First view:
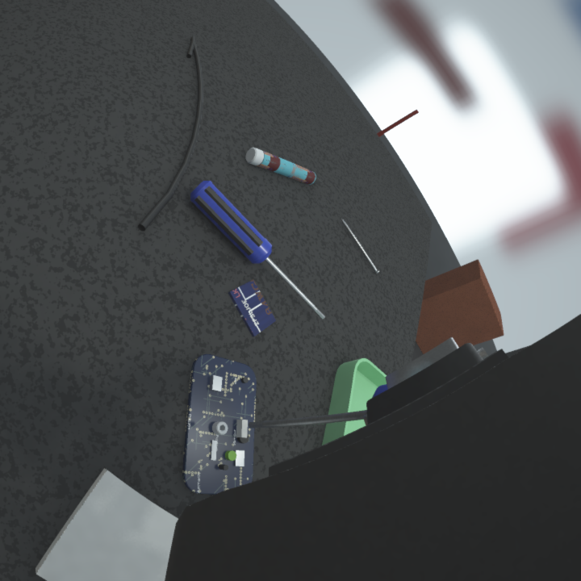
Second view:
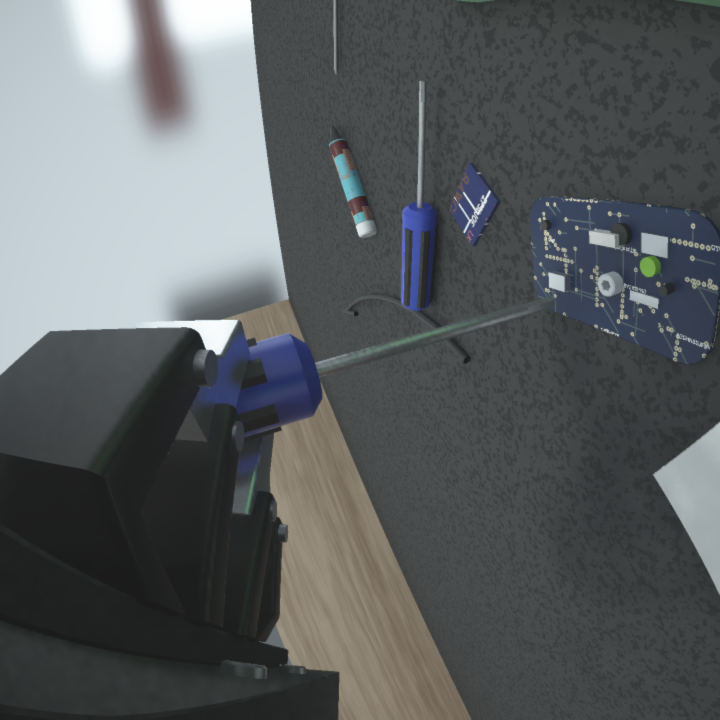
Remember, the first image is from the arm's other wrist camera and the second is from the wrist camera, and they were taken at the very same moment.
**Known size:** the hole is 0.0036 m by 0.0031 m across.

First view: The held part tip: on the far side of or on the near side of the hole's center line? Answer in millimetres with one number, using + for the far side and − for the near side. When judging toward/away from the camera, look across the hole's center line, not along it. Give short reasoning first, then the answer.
The first view: leading end at [250, 425], hole at [222, 428]
The second view: leading end at [551, 302], hole at [605, 285]
Let g be the gap along the axis, d the offset away from the first view's camera, and s the offset downward in the first view
s ≈ -1.0 mm
In the first view it looks 13.0 mm out along the axis: 0.55 g + 0.84 d = 13.0
In the second view it looks 16.0 mm out along the axis: 0.65 g - 0.24 d - 0.72 s = 16.0
Solving: g = 23.5 mm, d = 0.1 mm
=> 0.1
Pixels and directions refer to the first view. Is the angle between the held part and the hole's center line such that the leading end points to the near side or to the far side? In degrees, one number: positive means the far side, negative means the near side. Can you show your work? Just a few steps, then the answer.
Leading end at [250, 425]
50 mm back along its center line: [339, 417]
If it were straight, that would be at [336, 417]
The difference has a component of 2.7 px to the far side
At about 1.66 px/mm, that's 2.7 / 1.66 = 1.6 mm
Its back end leans asin(1.6 / 50) = 2° that way, so its leading end points to the near side
=> -2
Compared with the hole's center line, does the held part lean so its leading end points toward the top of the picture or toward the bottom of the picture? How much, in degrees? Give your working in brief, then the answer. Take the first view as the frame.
Leading end at [250, 425]
50 mm back along its center line: [339, 417]
If it were straight, that would be at [336, 417]
The difference has a component of 0.6 px toward the bottom of the picture
At about 2.69 px/mm, that's 0.6 / 2.69 = 0.2 mm
Its back end leans asin(0.2 / 50) = 0° that way
=> 0°
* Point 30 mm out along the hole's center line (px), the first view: [259, 426]
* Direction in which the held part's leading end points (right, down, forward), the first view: [-0.73, 0.32, 0.61]
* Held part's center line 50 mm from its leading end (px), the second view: [384, 350]
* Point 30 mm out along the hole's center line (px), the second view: [536, 309]
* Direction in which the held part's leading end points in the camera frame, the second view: [0.93, -0.27, 0.24]
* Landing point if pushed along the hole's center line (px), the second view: [603, 284]
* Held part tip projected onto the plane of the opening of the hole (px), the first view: [222, 426]
